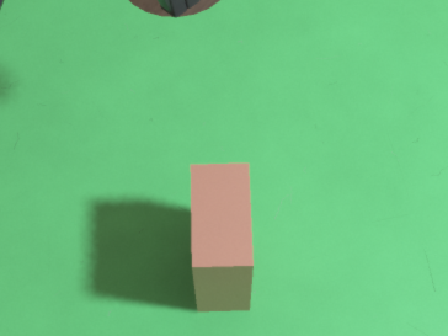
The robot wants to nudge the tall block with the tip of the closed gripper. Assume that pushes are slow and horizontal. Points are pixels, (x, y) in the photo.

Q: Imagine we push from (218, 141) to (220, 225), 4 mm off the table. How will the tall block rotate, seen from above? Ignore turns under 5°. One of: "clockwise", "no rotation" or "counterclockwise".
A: no rotation
